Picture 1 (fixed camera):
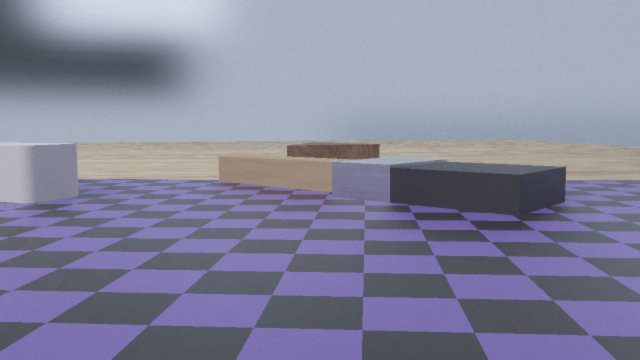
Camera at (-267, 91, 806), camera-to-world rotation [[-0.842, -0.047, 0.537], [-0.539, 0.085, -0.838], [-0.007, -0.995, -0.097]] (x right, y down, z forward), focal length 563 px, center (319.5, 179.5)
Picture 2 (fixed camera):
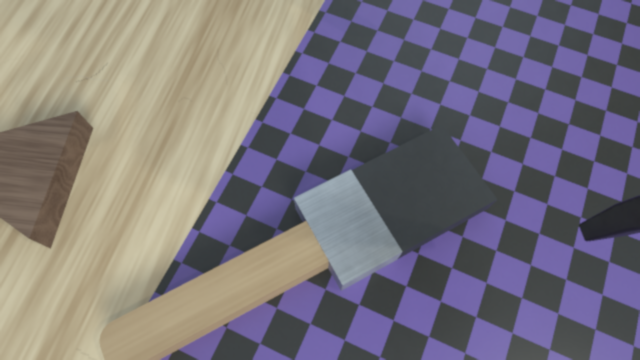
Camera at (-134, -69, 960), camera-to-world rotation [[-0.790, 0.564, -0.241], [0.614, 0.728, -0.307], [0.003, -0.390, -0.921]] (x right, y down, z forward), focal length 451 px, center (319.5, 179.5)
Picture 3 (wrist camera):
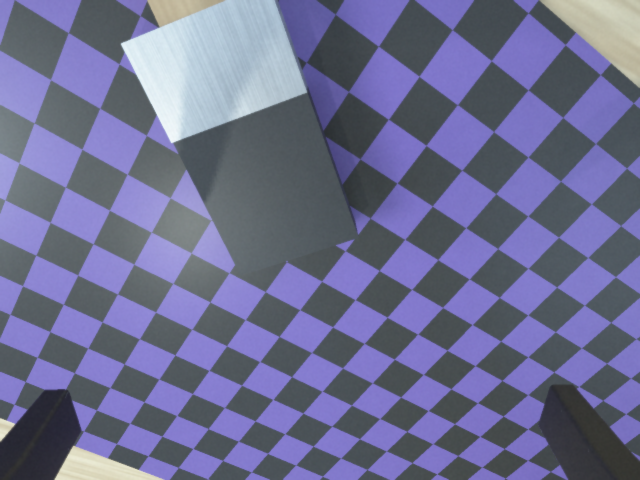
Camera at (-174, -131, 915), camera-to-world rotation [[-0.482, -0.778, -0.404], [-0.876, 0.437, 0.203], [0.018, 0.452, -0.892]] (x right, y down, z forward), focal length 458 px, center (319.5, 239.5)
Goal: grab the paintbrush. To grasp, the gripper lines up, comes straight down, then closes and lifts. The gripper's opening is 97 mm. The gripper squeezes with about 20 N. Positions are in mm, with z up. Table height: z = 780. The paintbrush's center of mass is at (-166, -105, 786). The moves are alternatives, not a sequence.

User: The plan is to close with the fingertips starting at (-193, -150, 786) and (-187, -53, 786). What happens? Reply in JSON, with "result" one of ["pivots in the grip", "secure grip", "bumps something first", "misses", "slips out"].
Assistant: {"result": "secure grip"}

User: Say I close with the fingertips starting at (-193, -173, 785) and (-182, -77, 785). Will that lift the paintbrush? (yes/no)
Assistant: yes

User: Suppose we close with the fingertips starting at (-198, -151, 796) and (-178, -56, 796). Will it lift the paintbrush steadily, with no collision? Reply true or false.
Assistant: false

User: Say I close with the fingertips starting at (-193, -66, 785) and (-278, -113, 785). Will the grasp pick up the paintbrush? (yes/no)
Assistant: no

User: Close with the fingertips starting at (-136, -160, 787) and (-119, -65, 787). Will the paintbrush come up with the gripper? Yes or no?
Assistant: Yes

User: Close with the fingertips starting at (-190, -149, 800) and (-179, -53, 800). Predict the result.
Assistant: The fingers miss it, and close on air.

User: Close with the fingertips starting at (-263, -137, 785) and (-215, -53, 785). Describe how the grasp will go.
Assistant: It slips out as the fingers close.

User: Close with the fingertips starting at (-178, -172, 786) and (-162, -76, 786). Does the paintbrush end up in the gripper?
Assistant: Yes

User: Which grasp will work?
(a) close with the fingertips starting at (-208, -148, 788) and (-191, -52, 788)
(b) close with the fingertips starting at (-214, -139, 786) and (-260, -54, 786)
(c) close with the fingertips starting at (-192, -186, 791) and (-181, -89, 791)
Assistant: (a)

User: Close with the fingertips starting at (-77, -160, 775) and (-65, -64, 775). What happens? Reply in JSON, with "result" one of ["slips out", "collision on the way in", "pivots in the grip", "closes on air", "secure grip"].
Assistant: {"result": "collision on the way in"}
